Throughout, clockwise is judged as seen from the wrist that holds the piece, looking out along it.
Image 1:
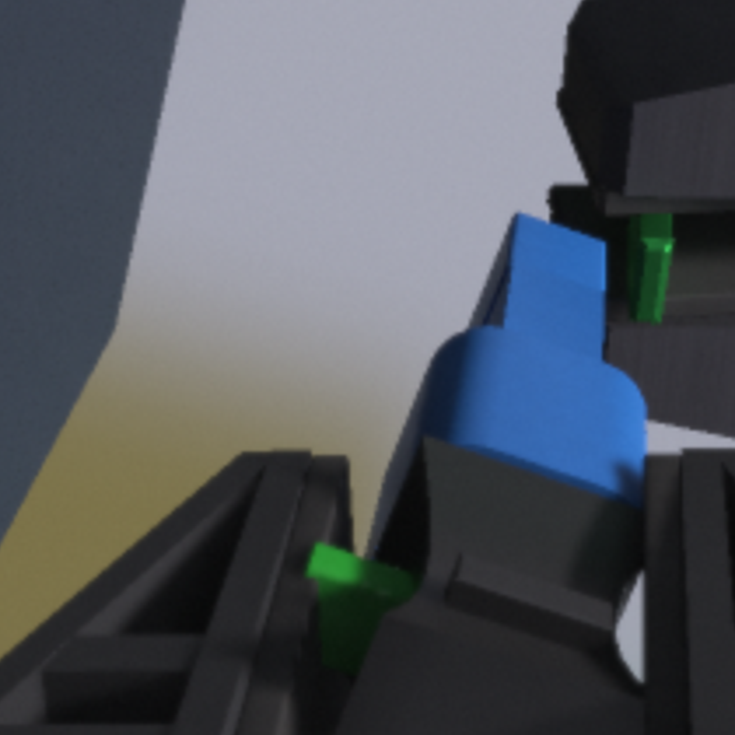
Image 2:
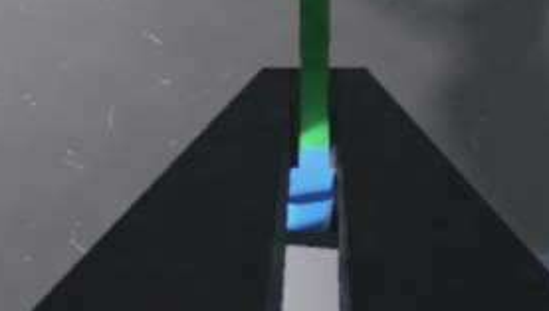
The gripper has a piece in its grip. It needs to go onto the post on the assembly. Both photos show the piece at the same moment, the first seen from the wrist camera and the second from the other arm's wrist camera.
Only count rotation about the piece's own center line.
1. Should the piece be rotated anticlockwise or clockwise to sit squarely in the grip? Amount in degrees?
anticlockwise, 21.4°
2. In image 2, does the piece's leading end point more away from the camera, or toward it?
toward
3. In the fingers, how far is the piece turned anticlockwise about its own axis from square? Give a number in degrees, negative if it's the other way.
-21.4
